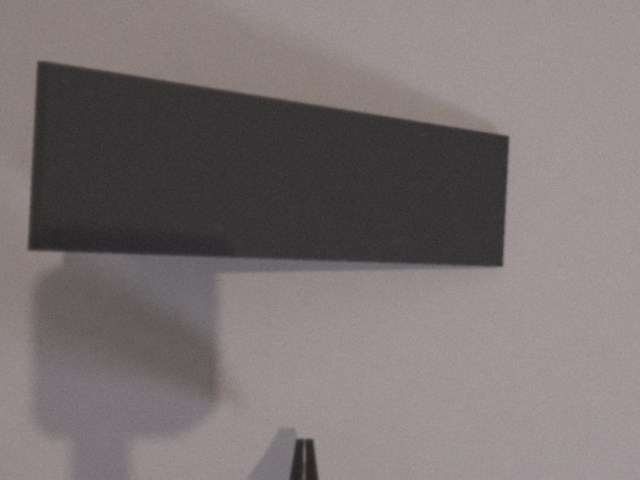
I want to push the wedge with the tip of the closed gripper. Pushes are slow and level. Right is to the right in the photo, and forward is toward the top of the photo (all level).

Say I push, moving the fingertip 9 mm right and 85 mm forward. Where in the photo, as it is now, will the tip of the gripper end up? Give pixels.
(338, 115)

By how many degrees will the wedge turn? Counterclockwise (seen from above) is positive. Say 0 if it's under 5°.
42

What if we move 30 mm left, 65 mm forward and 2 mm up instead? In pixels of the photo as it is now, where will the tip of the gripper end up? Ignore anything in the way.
(183, 195)
